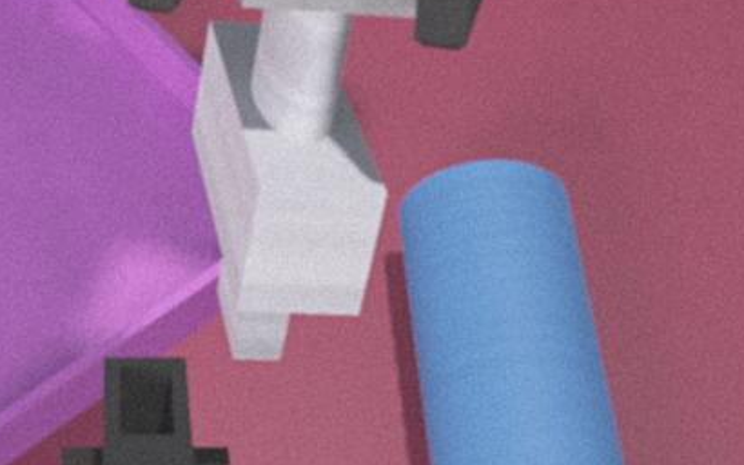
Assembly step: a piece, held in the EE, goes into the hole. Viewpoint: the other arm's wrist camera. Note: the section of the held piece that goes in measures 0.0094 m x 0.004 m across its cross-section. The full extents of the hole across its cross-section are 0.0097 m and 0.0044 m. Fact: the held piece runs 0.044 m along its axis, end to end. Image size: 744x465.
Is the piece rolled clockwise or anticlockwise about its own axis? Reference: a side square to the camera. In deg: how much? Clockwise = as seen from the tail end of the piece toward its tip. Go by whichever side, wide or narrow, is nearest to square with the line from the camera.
Anticlockwise, 16°
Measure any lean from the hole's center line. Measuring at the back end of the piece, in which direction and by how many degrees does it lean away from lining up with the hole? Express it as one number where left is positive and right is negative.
-7°
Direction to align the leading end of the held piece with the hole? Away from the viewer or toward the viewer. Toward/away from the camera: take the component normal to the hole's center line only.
Toward
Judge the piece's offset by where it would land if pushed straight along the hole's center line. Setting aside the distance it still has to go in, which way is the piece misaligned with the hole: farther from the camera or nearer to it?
Farther
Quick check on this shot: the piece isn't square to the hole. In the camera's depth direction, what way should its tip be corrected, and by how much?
Toward the camera, 5°
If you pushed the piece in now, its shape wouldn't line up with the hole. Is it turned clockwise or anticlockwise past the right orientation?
It's turned anticlockwise past it.
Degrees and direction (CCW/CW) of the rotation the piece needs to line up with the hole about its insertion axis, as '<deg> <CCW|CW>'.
5 CW
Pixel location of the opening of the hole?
(146, 399)
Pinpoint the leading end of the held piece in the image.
(247, 326)
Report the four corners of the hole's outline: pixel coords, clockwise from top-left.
(119, 365), (170, 365), (175, 435), (120, 435)
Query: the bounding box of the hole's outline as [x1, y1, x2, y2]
[119, 365, 175, 435]
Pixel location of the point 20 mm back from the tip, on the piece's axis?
(285, 131)
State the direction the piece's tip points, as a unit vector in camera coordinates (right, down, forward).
[-0.11, 0.87, 0.48]
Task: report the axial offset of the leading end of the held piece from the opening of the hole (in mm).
1.5 mm
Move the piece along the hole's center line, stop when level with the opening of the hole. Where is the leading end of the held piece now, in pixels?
(246, 340)
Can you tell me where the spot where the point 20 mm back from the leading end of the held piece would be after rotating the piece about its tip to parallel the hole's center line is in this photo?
(256, 119)
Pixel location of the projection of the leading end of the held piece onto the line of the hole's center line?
(146, 384)
